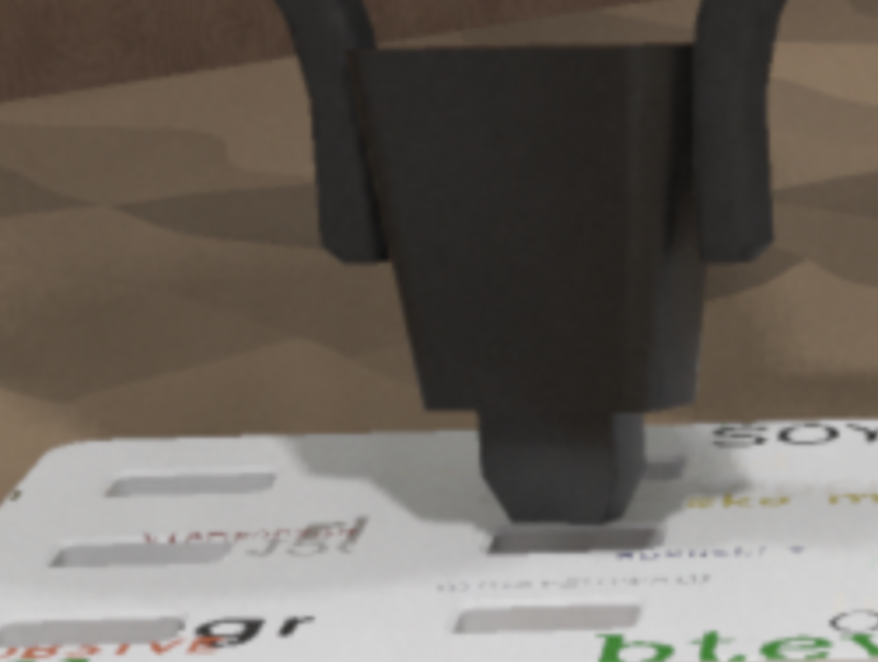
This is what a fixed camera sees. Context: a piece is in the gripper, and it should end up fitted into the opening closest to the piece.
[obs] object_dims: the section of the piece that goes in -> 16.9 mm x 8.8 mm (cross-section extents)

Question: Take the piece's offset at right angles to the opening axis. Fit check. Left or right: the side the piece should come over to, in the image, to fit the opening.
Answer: Right
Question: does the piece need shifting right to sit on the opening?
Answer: yes
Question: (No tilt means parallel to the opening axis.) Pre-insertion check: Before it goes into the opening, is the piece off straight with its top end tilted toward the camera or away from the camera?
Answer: Its top end is tilted 8.0° away from the camera.
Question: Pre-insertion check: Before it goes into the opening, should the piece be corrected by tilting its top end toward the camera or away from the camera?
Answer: Its top end should be tilted 8.0° toward the camera.
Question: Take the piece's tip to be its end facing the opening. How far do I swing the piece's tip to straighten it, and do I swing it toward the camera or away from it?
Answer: 8.0°, away from the camera
